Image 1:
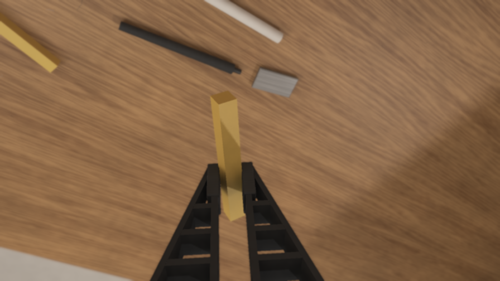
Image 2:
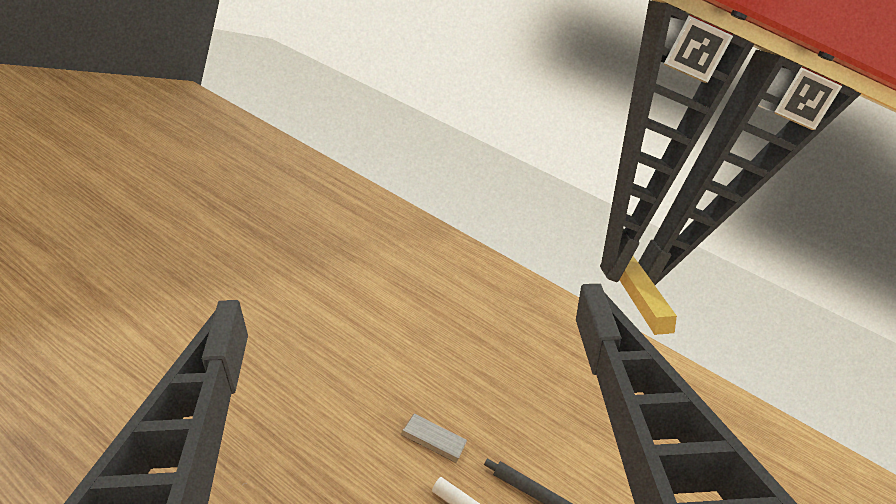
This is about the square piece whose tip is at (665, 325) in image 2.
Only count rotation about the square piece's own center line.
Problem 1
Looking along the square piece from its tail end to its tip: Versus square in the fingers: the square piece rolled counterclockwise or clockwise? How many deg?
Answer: clockwise, 25 degrees

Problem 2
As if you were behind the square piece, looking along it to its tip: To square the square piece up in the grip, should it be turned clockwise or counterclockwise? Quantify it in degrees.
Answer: counterclockwise, 25 degrees

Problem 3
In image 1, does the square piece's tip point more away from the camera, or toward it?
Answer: toward

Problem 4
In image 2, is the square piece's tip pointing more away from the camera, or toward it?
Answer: toward
